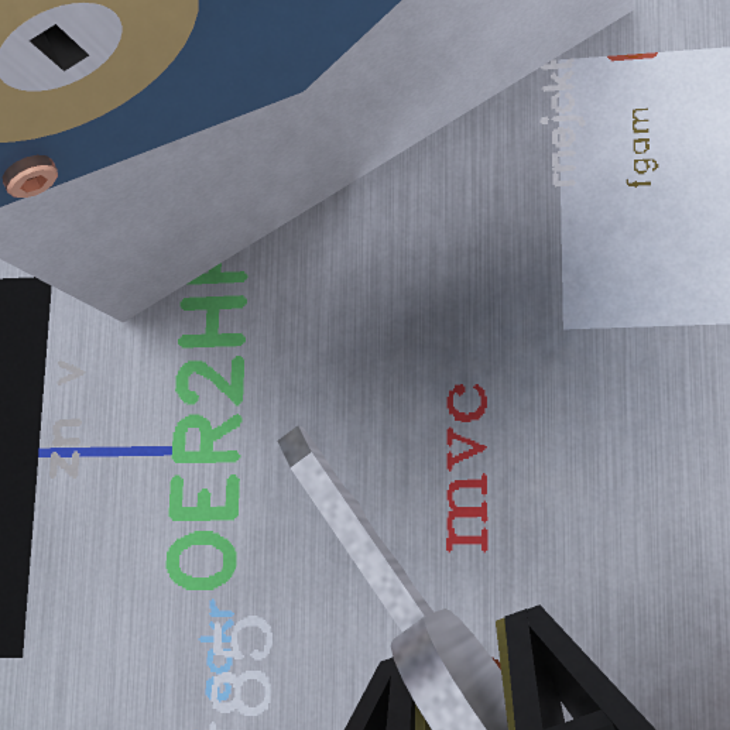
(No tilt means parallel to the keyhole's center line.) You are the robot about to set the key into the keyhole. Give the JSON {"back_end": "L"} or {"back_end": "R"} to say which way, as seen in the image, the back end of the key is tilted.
{"back_end": "R"}
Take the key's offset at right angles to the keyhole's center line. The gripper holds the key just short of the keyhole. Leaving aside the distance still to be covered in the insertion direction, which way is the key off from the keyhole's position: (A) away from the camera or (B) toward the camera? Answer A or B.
A
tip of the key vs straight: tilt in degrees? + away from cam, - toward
-2.8°
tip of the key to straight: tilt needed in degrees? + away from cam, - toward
+2.8°
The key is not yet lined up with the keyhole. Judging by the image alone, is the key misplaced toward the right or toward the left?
Toward the right
